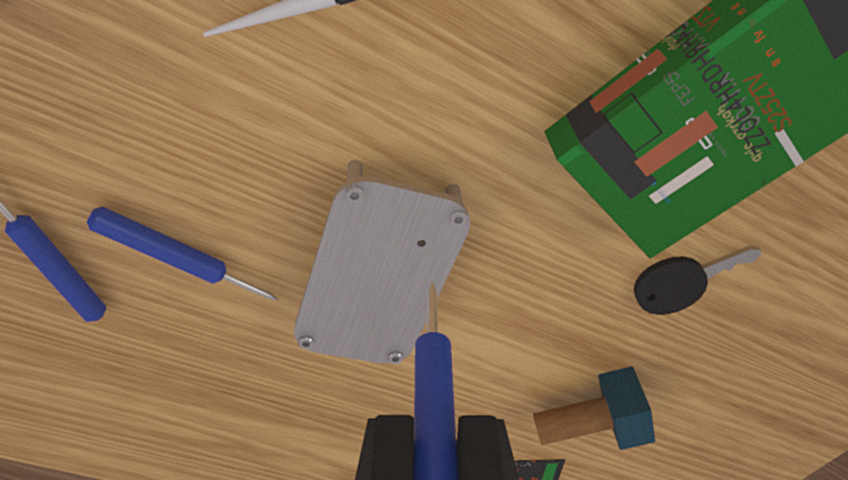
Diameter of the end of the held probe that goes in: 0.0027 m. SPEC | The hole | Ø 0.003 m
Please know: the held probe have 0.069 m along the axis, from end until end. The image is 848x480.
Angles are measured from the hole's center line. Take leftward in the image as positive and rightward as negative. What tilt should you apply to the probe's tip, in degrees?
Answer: 3.7°
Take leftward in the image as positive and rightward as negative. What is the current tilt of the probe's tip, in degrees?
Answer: -3.7°
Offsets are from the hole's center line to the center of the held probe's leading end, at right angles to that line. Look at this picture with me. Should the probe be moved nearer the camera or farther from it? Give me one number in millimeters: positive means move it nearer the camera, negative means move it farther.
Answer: -17 mm
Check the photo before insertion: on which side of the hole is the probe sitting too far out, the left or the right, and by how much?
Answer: The right, 2 mm
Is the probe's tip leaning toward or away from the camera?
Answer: It's leaning away from the camera.
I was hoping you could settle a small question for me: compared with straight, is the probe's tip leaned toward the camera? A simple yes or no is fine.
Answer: No
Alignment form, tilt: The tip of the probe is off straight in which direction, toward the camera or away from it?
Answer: The tip is off straight by 4.0° away from the camera.
